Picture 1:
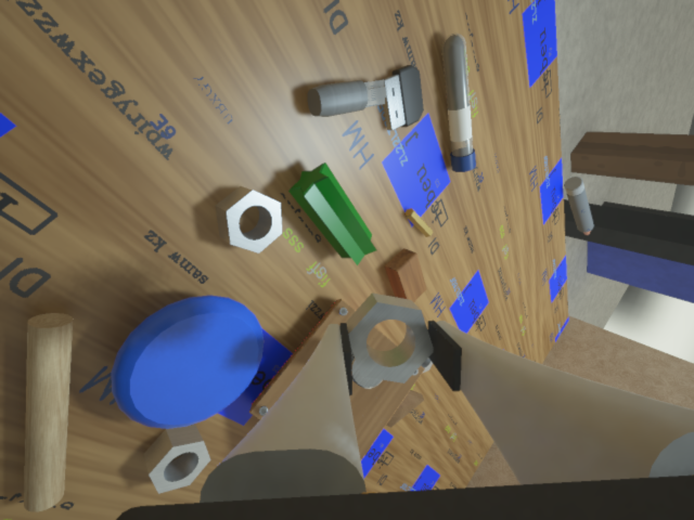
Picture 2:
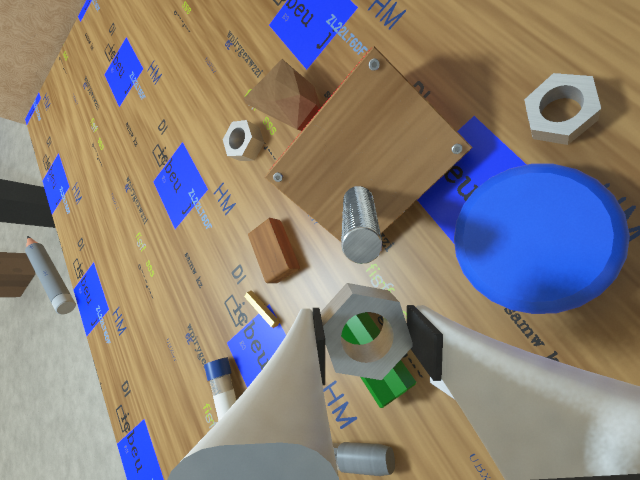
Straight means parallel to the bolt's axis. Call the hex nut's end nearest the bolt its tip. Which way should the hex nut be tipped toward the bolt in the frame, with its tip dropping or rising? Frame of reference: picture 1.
dropping
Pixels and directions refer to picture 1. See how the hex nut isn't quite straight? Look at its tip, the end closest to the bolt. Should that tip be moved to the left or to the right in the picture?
Left
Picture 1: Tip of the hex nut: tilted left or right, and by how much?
Right by 7°
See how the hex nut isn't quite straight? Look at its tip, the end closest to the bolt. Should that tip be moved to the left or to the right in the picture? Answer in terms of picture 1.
Left
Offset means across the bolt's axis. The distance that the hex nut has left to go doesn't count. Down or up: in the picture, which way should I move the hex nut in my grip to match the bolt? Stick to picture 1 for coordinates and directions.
down
